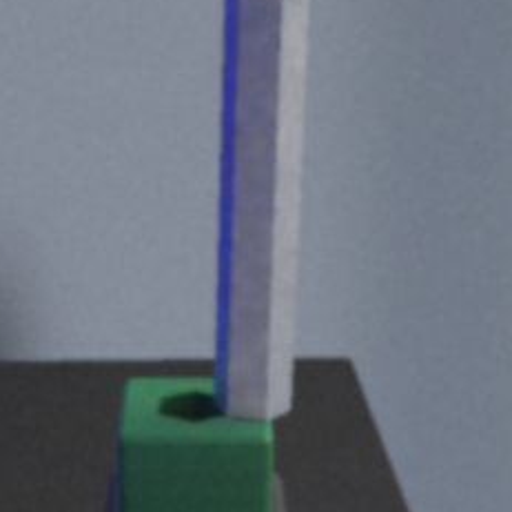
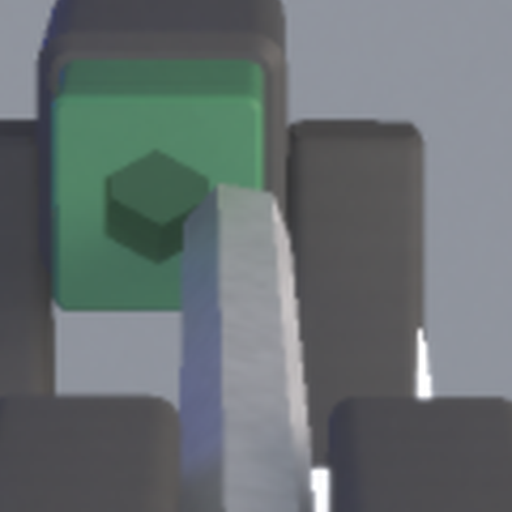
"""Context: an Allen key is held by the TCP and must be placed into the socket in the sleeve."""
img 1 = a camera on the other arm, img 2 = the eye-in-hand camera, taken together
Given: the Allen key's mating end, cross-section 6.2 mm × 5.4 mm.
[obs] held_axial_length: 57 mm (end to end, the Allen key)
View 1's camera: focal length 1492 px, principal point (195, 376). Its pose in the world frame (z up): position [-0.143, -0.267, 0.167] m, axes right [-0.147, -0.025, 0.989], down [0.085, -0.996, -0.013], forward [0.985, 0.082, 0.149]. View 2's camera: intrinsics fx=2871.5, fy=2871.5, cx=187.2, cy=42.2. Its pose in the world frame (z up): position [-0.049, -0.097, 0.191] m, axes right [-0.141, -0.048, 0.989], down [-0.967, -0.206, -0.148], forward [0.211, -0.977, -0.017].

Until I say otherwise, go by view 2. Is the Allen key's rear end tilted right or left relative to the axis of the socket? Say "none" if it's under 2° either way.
none
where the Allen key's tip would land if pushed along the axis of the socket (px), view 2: (236, 229)
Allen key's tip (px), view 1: (251, 410)
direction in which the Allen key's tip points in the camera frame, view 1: [-0.02, 0.93, 0.36]
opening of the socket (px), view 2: (156, 207)
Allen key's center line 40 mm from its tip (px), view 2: (247, 508)
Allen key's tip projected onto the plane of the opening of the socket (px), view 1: (251, 412)
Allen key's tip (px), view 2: (236, 230)
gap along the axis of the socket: 0.2 mm
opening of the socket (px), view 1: (195, 406)
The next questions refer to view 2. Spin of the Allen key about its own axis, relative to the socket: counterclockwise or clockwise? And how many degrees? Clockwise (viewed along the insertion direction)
counterclockwise, 20°
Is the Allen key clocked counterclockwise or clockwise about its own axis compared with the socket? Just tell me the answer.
counterclockwise
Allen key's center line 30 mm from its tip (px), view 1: (265, 27)
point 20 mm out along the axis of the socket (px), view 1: (195, 162)
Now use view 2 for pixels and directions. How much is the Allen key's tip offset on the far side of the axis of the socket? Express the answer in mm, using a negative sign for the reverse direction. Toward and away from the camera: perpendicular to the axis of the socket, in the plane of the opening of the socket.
1.0
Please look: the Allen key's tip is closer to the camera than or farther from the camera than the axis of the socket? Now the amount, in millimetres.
farther, 1.0 mm
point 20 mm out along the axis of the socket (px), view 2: (143, 326)
